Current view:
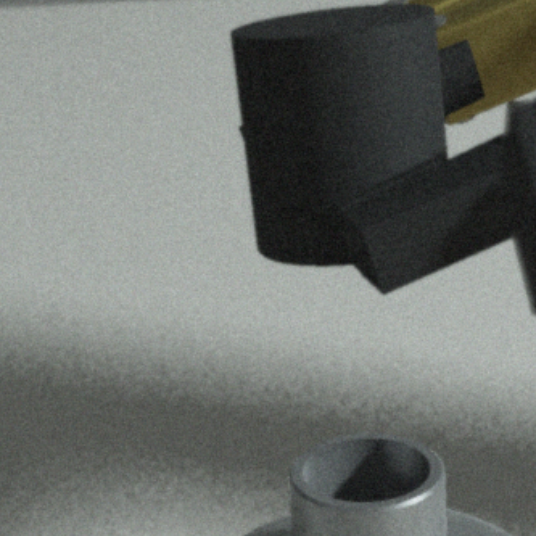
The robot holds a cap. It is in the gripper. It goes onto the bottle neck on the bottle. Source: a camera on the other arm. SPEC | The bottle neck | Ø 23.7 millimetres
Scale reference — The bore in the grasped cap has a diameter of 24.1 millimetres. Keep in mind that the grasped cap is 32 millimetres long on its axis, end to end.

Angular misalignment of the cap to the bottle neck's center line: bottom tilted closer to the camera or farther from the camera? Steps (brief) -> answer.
Bottom at x=355, y=238
30 mm back along its center line: x=333, y=32
If it were straight, that would be at x=345, y=36
The difference has a component of 6.2 px farther from the camera
At about 1.79 px/mm, that's 6.2 / 1.79 = 3.5 mm
Its rear end leans asin(3.5 / 30) = 7° that way, so its bottom points closer to the camera
Answer: closer

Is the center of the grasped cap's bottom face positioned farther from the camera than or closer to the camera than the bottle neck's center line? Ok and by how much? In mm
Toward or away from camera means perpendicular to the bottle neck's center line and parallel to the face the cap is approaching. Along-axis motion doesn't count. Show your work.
Bottom at x=355, y=238, bottle neck at x=366, y=469
Gap along the axis ≈ 37.0 mm
Pushed straight on, it lands at x=366, y=465
Its miss has a component of 4.1 px farther from the camera
Scale that way ≈ 3.27 px/mm
Offset = 4.1 / 3.27 = 1.3 mm
Answer: 1.3 mm farther

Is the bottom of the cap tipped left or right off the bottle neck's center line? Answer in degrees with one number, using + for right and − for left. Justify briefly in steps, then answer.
Bottom at x=355, y=238
30 mm back along its center line: x=333, y=32
If it were straight, that would be at x=345, y=36
The difference has a component of 12.6 px left
At about 7.22 px/mm, that's 12.6 / 7.22 = 1.7 mm
Its rear end leans asin(1.7 / 30) = 3° that way, so its bottom points right
Answer: 3

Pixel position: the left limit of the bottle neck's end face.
x=291, y=472

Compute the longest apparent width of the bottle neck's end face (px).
149

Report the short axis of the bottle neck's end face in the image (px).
74

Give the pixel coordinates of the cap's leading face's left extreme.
x=257, y=248

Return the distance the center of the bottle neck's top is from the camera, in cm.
25.1 cm

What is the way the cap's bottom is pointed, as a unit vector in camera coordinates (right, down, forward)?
[0.12, 0.96, 0.24]

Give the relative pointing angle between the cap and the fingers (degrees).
75

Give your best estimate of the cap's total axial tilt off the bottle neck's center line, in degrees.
7
